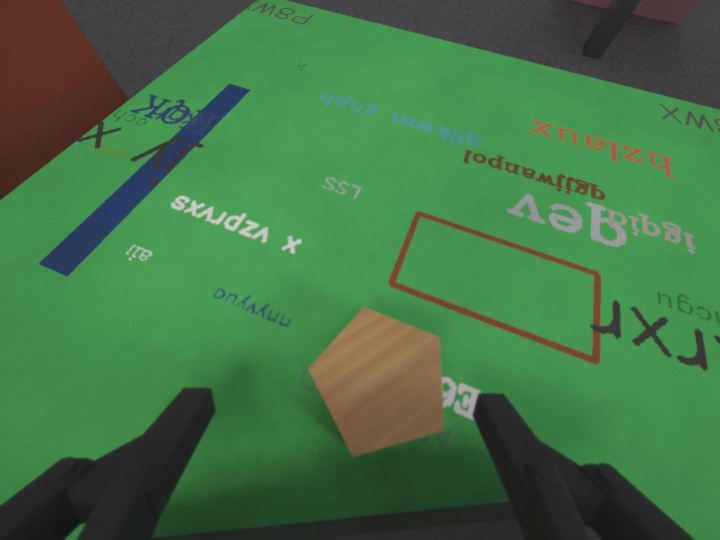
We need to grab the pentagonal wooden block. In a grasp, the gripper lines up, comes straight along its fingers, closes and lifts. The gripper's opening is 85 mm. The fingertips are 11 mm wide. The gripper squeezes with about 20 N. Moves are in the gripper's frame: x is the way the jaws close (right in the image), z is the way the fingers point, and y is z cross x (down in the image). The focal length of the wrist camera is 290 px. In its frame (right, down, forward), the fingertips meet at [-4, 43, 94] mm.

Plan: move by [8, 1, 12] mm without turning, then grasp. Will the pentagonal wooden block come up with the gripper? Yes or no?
Yes

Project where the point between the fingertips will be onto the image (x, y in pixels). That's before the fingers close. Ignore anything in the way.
[370, 379]
